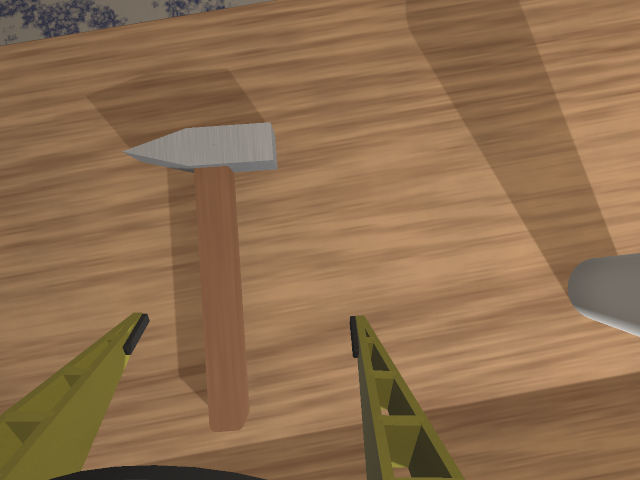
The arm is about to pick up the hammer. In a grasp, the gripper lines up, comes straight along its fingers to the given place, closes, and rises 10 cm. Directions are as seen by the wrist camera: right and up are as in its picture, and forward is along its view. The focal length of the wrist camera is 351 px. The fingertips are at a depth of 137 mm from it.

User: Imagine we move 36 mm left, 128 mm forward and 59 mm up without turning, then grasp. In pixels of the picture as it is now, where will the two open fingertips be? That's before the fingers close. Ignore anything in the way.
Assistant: (184, 201) and (288, 203)

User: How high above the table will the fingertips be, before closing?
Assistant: 8 mm

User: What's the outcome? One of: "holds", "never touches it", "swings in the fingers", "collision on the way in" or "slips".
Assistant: swings in the fingers
